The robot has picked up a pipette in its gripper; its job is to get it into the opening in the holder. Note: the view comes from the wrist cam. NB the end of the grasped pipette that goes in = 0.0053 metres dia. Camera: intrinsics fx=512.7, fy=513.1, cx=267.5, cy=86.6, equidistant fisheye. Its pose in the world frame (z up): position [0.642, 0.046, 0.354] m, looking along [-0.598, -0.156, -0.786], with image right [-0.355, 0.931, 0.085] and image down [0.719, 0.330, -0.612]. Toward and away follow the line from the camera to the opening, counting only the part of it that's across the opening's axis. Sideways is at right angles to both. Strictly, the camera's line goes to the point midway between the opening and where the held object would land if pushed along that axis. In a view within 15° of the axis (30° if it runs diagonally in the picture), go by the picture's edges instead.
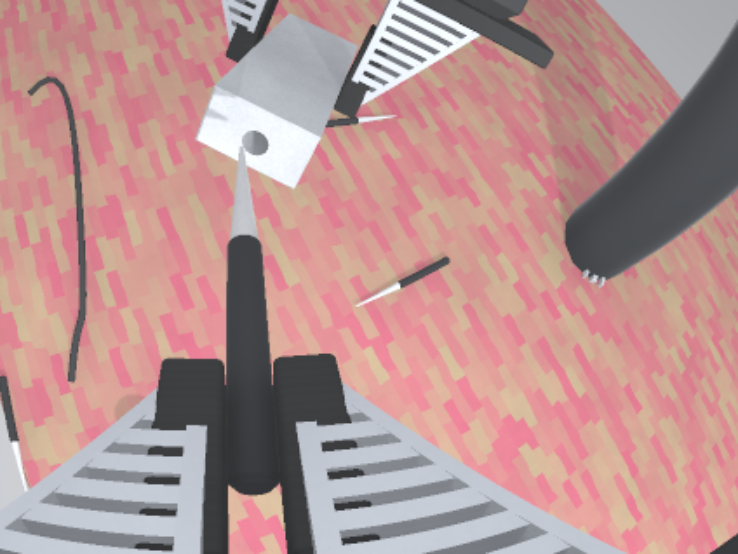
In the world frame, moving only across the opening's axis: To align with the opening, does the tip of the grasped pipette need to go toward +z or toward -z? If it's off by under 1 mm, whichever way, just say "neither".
-z

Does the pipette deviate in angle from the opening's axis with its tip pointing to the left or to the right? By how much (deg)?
Left, 17 deg

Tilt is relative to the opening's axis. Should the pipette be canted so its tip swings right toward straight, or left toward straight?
Right

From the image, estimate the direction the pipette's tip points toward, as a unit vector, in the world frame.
[-0.80, -0.32, -0.50]

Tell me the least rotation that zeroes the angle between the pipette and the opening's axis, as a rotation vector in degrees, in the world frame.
[9, 5, -17]

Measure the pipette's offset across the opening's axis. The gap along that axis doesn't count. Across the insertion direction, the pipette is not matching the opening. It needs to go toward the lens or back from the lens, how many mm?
Back from the lens, 4.4 mm.

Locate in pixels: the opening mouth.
[255, 143]

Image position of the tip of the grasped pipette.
[241, 148]

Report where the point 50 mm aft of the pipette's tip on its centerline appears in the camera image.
[246, 299]

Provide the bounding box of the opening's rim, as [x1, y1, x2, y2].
[241, 130, 268, 155]

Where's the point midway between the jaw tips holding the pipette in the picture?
[249, 386]

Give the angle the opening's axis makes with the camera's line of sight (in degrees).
33 deg

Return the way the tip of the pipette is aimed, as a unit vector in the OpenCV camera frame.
[-0.06, -0.38, 0.92]

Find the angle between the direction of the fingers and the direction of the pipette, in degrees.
9 deg

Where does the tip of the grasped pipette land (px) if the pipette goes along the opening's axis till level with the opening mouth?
[256, 126]
